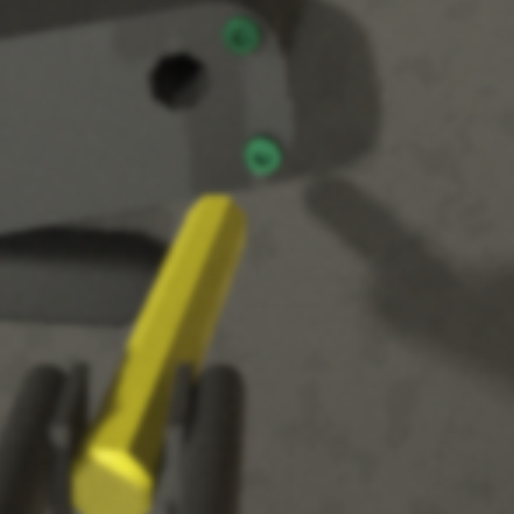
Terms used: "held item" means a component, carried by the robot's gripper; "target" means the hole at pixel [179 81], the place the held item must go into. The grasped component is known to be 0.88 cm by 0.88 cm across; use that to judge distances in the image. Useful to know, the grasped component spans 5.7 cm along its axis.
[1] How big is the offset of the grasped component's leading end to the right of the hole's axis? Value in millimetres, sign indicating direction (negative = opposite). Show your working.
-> Leading end at [219, 221], hole at [179, 81]
Gap along the axis ≈ 3.9 mm
Pushed straight in, it lands at [219, 208]
Its miss has a component of 46.6 px to the right
Scale that way ≈ 6.51 px/mm
Offset = 46.6 / 6.51 = 7.2 mm
Final answer: 7.2
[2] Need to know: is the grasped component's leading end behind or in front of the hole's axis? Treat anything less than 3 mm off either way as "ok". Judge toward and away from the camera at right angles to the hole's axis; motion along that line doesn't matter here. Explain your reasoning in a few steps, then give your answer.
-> Leading end at [219, 221], hole at [179, 81]
Gap along the axis ≈ 3.9 mm
Pushed straight in, it lands at [219, 208]
Its miss has a component of 125.3 px away from the viewer
Scale that way ≈ 6.16 px/mm
Offset = 125.3 / 6.16 = 20.3 mm
Final answer: behind
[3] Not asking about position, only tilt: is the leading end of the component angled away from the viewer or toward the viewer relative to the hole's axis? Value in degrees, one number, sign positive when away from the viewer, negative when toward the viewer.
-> 1
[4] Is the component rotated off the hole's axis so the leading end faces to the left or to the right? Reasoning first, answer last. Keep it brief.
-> Leading end at [219, 221]
50 mm back along its center line: [126, 447]
If it were straight, that would be at [217, 461]
The difference has a component of 91.0 px to the left
At about 9.01 px/mm, that's 91.0 / 9.01 = 10.1 mm
Its rear end leans asin(10.1 / 50) = 12° that way, so its leading end points to the right
Final answer: right
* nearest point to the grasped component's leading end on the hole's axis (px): [178, 92]
